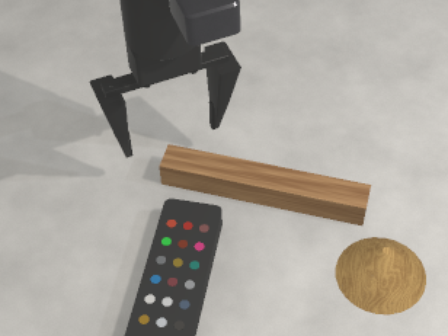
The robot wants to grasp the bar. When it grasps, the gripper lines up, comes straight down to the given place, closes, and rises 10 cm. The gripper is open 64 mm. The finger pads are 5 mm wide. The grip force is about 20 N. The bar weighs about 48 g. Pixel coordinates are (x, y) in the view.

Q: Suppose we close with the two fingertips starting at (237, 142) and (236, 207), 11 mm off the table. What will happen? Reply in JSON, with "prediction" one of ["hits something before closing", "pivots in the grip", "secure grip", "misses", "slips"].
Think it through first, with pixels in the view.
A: Way in: clear.
The fingers overlap it by 11 mm from their tips.
Width at the pads: 24 mm
Once gripped, the pads press on it about 15° from head-on.
Weight: about 48 g
Center of mass: (264, 184), 21 mm horizontally from the middle of where it's gripped
The pads can hold that.
Answer: {"prediction": "secure grip"}
